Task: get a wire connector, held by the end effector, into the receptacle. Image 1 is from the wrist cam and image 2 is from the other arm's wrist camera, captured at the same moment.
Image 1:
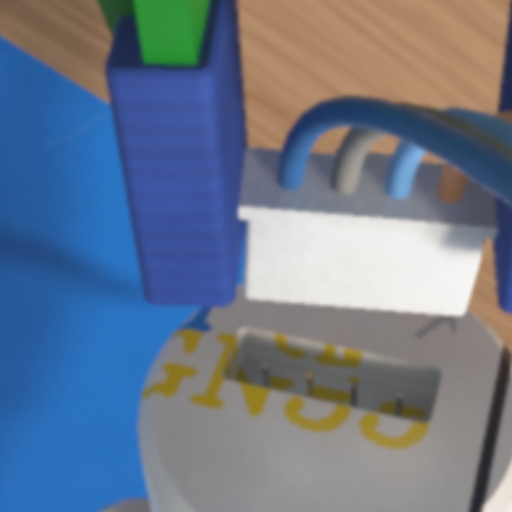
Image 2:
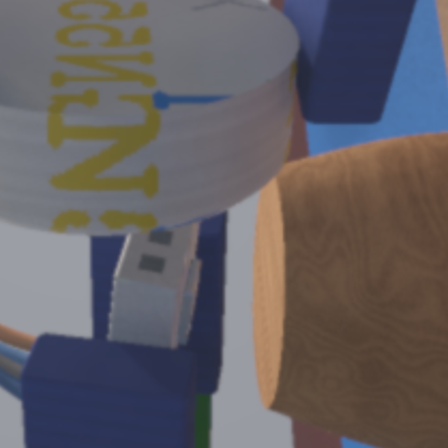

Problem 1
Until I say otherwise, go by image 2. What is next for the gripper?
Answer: Tilt the wire connector's back end 4° to the right and 5° nearer to the camera, pivoting on its leading end. Twist it 13° clockwise, as seen from its back end. Shift the wire connector 5.2 mm to the left and 1.7 mm nearer to the camera. Then slide it straight in.
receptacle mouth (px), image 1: (332, 373)
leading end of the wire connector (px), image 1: (355, 280)
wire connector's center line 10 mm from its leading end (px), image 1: (363, 229)
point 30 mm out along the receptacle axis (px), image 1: (335, 206)
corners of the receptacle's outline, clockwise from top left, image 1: (241, 325), (443, 369), (429, 424), (219, 378)
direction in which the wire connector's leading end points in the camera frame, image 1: [-0.09, 0.62, 0.78]
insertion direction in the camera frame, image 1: [-0.03, 0.69, 0.72]
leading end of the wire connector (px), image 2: (163, 223)
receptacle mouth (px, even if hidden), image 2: (127, 147)
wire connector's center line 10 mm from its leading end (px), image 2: (156, 279)
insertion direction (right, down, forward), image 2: [0.00, -0.91, -0.41]
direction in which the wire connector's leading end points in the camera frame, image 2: [0.07, -0.87, -0.49]
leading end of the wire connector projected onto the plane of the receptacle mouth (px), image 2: (166, 142)
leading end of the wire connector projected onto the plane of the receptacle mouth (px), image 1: (352, 344)
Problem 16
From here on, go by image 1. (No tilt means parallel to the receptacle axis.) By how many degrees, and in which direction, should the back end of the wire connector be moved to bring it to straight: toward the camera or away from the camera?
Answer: 5°, away from the camera
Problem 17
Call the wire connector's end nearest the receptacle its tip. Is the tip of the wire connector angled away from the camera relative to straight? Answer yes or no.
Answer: yes
